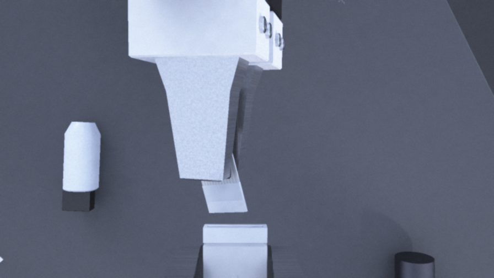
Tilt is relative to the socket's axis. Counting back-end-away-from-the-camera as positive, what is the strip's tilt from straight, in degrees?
-4 degrees
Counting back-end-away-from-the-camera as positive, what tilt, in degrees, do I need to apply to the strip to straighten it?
4 degrees
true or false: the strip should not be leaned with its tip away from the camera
true
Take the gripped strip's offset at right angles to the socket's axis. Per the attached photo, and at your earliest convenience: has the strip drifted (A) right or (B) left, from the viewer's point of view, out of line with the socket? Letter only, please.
B
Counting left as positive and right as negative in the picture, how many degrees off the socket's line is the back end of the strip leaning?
14°
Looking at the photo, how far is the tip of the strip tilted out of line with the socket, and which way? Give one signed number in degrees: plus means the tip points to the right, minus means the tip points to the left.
14°
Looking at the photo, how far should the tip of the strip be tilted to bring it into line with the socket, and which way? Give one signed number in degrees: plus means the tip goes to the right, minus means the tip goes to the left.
-14°
